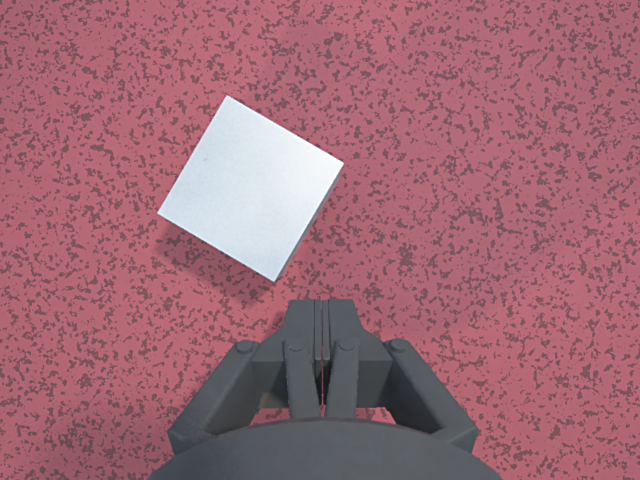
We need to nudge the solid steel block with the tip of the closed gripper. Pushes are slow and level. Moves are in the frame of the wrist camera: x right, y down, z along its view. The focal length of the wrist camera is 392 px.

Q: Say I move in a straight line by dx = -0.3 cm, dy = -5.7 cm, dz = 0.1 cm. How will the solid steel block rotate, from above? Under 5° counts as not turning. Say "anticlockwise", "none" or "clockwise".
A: anticlockwise

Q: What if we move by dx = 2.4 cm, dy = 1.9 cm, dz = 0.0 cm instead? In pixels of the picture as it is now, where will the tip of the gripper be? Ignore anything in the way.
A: (386, 374)

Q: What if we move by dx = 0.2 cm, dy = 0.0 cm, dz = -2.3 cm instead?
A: (328, 338)
